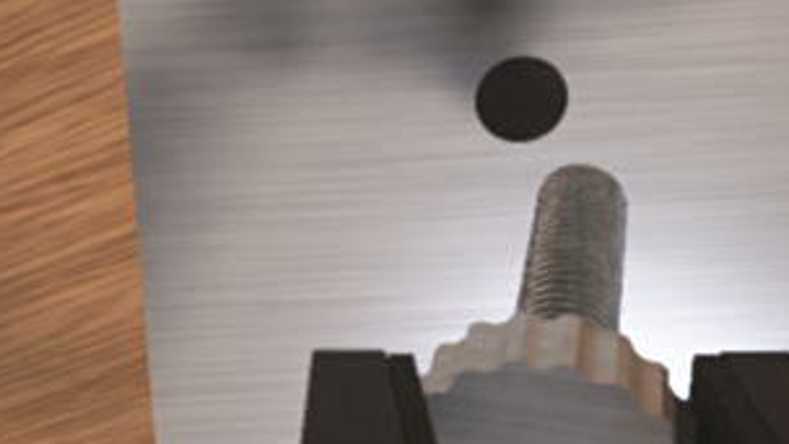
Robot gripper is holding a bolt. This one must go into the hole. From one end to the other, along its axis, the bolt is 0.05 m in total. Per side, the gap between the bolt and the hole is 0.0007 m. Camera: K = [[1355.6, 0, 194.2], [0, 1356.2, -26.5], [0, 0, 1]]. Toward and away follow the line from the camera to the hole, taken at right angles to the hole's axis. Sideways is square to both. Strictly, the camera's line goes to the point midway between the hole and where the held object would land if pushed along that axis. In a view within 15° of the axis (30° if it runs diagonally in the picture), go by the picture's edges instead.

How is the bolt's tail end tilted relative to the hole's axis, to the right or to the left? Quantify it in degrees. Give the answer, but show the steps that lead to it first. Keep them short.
Tip at (582, 201)
30 mm back along its center line: (562, 351)
If it were straight, that would be at (668, 349)
The difference has a component of 92.8 px to the left
At about 10.95 px/mm, that's 92.8 / 10.95 = 8.5 mm
Its tail end leans asin(8.5 / 30) = 16° that way, so its tip points to the right
So: Left, 16°
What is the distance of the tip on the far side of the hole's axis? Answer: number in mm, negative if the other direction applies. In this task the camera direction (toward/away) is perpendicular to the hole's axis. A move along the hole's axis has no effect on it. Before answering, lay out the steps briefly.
Tip at (582, 201), hole at (521, 99)
Gap along the axis ≈ 15.2 mm
Pushed straight in, it lands at (549, 145)
Its miss has a component of 53.6 px further from the camera
Scale that way ≈ 7.45 px/mm
Offset = 53.6 / 7.45 = 7.2 mm
So: 7.2
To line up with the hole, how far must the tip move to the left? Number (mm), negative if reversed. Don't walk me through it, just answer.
0.2
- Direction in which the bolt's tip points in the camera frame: [0.32, -0.32, 0.89]
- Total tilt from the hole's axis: 18°
